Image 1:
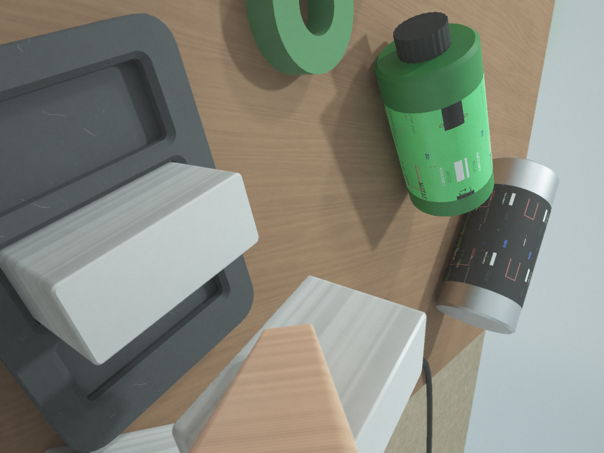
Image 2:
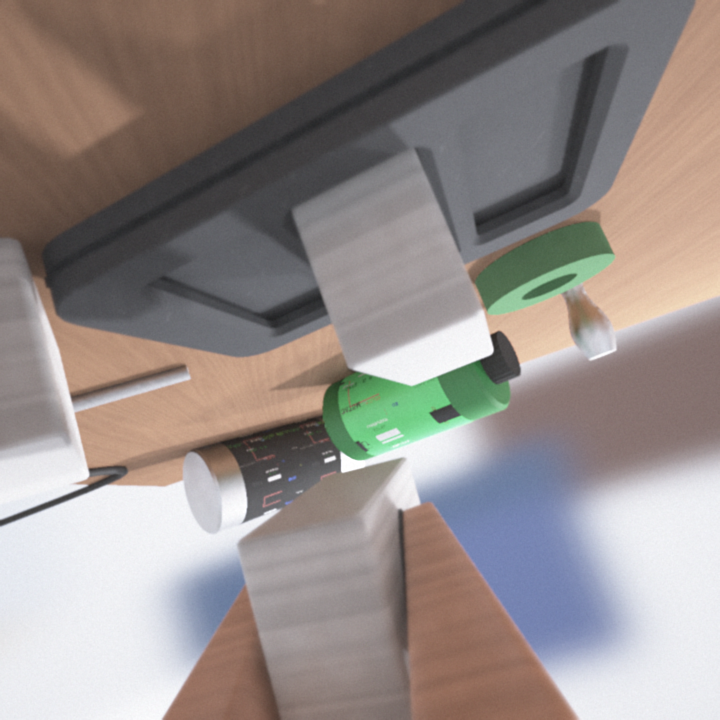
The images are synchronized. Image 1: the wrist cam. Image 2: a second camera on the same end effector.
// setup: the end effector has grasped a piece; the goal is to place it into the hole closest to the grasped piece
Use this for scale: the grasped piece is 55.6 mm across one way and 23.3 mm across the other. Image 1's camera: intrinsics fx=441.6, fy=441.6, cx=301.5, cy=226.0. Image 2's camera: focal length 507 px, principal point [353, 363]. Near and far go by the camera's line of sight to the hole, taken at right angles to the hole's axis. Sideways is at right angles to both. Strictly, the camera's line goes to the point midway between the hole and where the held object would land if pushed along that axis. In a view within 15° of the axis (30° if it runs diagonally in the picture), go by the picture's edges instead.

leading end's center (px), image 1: [257, 368]
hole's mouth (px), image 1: [156, 317]
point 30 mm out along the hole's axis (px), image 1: [216, 350]
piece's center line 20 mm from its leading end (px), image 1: [324, 399]
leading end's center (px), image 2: [339, 489]
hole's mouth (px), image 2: [267, 298]
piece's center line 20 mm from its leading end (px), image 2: [364, 581]
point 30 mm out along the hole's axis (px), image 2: [308, 419]
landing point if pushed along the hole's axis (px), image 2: [273, 296]
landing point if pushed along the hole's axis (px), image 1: [155, 313]
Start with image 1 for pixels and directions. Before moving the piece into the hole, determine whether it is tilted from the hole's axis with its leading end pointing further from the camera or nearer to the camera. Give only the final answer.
nearer
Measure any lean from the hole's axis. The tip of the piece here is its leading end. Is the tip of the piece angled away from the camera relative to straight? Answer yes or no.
no
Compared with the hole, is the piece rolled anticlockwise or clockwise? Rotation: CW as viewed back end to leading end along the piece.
clockwise
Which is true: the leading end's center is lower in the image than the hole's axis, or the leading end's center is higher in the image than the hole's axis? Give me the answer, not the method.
higher
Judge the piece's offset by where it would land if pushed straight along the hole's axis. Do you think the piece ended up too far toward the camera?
Yes
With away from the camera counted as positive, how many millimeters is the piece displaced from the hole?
-1.1 mm
